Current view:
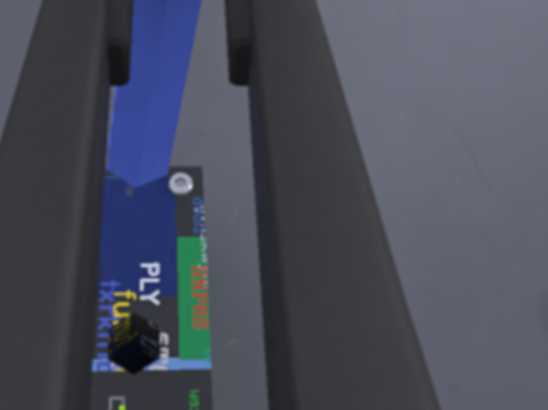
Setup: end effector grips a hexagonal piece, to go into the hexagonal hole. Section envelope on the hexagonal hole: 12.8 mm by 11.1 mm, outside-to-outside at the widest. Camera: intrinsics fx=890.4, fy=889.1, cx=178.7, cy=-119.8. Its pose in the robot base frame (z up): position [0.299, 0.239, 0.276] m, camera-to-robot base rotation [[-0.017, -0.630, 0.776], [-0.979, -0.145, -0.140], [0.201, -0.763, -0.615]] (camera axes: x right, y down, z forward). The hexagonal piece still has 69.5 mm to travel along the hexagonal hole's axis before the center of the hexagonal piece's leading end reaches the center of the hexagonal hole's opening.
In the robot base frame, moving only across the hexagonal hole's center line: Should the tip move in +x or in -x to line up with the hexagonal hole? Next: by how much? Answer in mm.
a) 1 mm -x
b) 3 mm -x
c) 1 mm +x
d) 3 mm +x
c
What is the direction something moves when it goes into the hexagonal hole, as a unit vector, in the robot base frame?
[0.00, -0.20, -0.98]
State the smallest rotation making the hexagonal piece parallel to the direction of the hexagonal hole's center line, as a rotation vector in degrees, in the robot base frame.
[-7, 0, 0]
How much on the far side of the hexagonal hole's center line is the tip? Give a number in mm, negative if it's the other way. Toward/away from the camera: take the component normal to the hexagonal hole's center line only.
-1
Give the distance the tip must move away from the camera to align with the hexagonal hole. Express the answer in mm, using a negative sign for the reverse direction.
1
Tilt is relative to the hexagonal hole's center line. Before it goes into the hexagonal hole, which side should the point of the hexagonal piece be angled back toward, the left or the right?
It should be angled back toward the right.
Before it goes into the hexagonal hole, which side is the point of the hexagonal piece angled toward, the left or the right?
It's angled toward the left.
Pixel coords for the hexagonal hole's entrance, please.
x=134, y=343
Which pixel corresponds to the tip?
x=137, y=156
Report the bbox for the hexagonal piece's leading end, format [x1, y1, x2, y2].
[107, 129, 167, 185]
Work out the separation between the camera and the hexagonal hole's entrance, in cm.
21.1 cm
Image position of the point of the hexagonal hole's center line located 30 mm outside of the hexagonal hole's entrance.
x=129, y=272
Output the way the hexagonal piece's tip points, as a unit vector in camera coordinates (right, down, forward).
[-0.12, 0.78, 0.62]
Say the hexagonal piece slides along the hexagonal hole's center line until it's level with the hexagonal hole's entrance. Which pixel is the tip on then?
x=147, y=349
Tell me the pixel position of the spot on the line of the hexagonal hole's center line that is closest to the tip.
x=120, y=150
